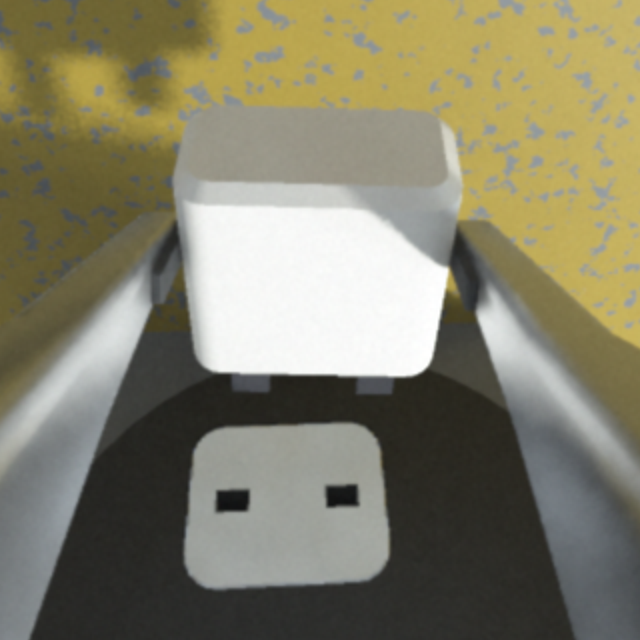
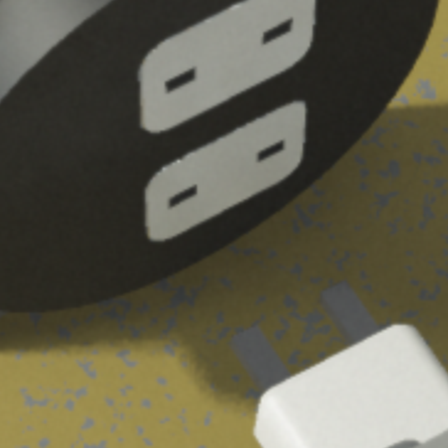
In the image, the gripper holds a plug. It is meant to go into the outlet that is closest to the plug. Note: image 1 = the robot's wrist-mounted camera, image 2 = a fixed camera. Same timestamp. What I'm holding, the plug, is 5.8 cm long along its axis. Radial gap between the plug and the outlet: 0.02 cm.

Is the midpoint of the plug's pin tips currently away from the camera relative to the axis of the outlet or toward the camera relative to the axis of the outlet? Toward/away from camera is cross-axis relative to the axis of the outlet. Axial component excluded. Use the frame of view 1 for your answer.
Away
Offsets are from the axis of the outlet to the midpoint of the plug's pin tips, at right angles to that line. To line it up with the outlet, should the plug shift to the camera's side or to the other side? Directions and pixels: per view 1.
the camera's side
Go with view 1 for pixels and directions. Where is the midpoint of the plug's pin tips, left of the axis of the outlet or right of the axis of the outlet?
Right
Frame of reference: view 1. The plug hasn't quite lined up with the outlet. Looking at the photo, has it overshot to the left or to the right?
It has overshot to the right.
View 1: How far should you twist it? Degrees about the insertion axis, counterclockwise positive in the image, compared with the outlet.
+3.4
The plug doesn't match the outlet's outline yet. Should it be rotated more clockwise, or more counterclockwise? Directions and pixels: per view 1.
It should be rotated more counterclockwise.
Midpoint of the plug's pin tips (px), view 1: (312, 384)
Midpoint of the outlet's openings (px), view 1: (287, 498)
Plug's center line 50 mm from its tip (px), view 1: (318, 188)
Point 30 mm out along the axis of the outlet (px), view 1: (287, 419)
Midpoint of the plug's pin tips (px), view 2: (287, 311)
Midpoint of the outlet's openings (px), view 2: (226, 173)
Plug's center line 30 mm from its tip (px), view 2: (363, 423)
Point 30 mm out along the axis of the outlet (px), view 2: (300, 280)
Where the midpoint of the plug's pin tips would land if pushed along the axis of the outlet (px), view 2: (208, 195)
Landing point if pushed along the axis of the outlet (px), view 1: (310, 471)
